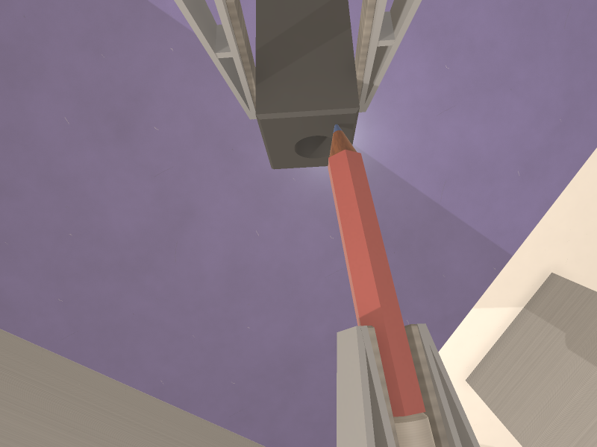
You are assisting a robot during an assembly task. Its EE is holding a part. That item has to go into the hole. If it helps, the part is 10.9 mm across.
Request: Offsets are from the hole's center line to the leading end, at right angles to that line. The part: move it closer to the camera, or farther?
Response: Farther
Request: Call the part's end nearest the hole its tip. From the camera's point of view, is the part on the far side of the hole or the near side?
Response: The near side
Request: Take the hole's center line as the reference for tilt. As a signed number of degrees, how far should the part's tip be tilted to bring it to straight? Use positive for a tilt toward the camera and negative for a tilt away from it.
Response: +8°
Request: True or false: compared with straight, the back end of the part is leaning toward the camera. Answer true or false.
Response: true
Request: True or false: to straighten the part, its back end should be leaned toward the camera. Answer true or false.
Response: false
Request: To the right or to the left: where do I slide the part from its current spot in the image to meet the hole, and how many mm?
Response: To the left, 7.2 mm
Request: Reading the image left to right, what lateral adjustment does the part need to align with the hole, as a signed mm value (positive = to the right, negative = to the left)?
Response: -7.2 mm
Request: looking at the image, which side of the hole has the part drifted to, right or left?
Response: right
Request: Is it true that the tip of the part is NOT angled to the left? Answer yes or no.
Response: no
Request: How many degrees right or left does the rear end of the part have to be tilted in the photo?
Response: 6° left.
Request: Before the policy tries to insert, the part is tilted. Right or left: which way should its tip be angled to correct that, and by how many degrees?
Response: Right, 6 degrees
